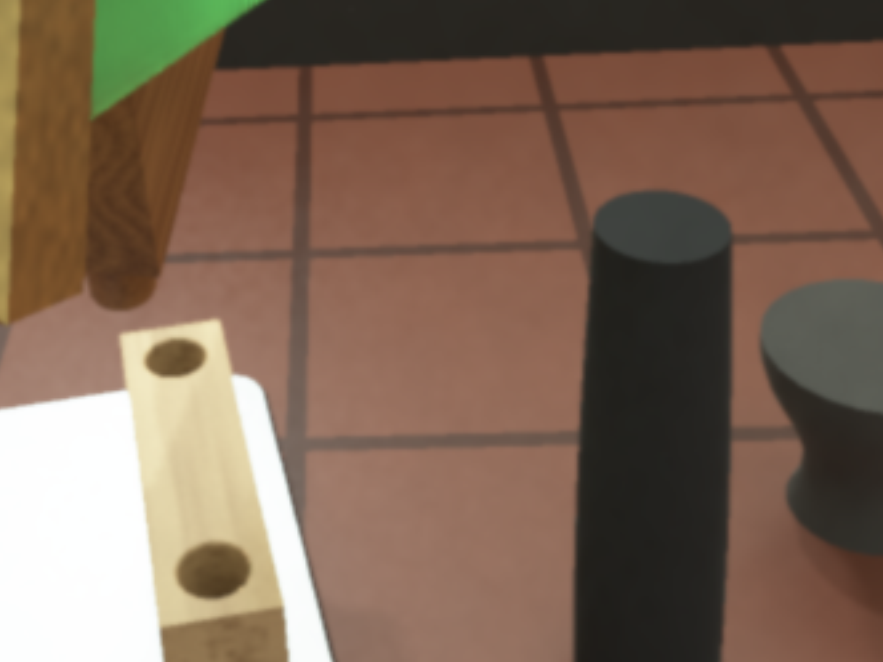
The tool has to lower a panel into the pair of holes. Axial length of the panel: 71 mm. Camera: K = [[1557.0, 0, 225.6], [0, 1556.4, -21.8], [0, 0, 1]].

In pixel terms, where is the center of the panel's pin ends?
[158, 162]
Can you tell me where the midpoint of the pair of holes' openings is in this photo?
[192, 453]
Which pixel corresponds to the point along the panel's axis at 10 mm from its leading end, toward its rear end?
[150, 109]
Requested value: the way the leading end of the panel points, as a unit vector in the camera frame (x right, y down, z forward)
[0.07, 0.76, 0.64]
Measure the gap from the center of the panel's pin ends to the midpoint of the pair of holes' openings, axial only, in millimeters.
34 mm
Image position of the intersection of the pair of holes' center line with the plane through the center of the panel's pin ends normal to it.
[168, 232]
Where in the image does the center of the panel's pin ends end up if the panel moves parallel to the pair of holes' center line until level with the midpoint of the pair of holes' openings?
[181, 371]
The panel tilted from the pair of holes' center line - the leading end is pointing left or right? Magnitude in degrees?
right, 1 deg
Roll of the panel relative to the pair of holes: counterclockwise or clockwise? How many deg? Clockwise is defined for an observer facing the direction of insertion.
clockwise, 19 deg
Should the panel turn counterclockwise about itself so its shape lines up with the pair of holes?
yes
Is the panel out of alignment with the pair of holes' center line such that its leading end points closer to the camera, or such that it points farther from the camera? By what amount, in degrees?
farther, 17 deg
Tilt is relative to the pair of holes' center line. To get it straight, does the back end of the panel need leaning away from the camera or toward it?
Away from the camera
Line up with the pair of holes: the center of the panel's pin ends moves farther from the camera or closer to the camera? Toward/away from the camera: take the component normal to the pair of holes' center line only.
closer
